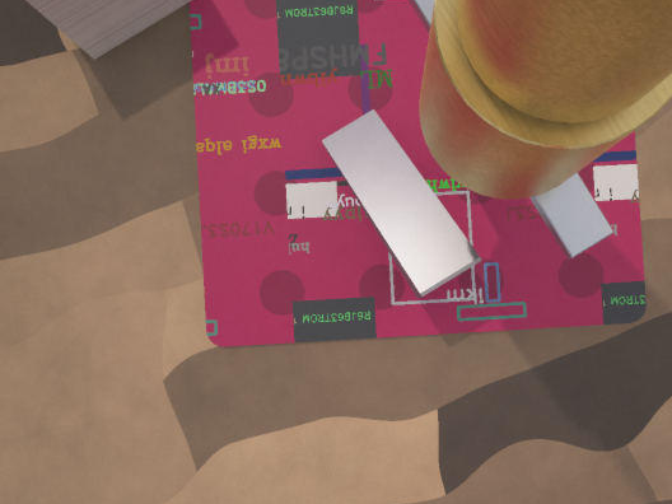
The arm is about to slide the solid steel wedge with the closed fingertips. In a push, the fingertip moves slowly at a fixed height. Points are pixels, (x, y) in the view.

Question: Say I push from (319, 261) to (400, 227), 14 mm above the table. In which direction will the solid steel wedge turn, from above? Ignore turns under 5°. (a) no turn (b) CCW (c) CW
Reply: a
